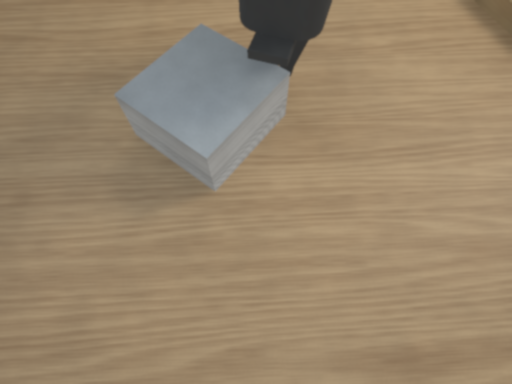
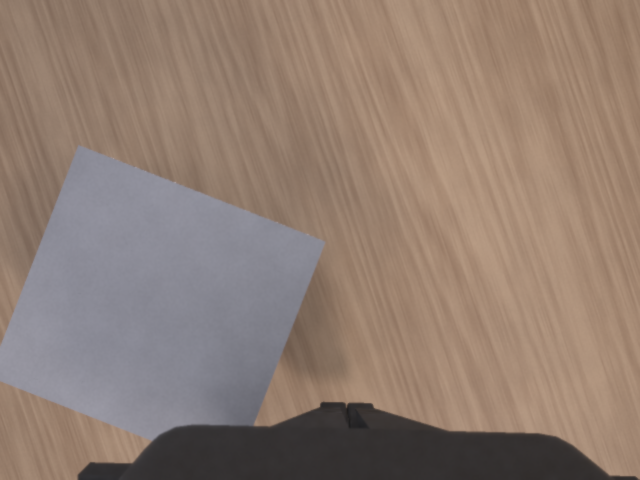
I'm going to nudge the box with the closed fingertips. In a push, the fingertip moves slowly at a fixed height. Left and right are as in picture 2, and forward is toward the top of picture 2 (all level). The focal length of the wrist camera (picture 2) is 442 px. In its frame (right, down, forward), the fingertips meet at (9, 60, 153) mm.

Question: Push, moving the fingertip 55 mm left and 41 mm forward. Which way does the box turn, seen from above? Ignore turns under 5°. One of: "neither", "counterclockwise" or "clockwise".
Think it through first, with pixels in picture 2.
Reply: The push goes from (346, 412) to (188, 295).
In picture 2, it goes mostly left.
The center of mass is at (179, 299). Projected to the push's height, it's at (186, 296).
The push's line passes through the center of mass.
Pushing left, through the center of mass, slides it with almost no turn.
Answer: neither

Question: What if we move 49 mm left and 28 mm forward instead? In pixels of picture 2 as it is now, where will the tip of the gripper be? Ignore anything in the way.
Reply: (204, 330)

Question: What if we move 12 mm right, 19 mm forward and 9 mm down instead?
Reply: (376, 351)

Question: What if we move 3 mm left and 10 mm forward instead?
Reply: (338, 384)

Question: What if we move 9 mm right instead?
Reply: (372, 412)

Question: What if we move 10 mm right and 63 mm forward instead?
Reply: (374, 232)

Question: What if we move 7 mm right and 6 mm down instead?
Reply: (364, 406)
